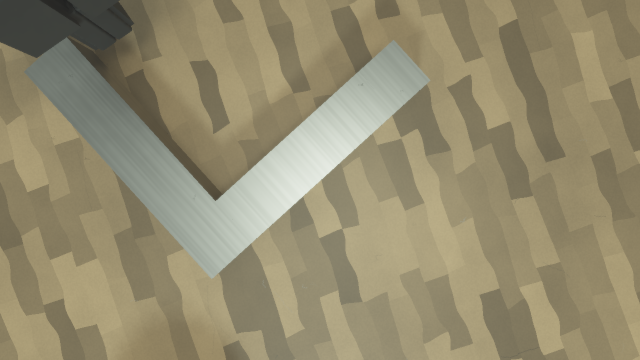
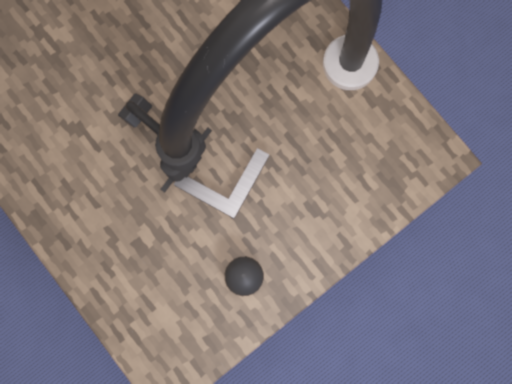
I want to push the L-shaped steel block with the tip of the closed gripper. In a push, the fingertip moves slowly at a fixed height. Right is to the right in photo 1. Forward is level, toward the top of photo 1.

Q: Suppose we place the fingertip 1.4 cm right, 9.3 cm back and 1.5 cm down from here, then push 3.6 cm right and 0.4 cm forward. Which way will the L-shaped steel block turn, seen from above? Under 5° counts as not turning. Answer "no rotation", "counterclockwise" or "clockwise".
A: counterclockwise
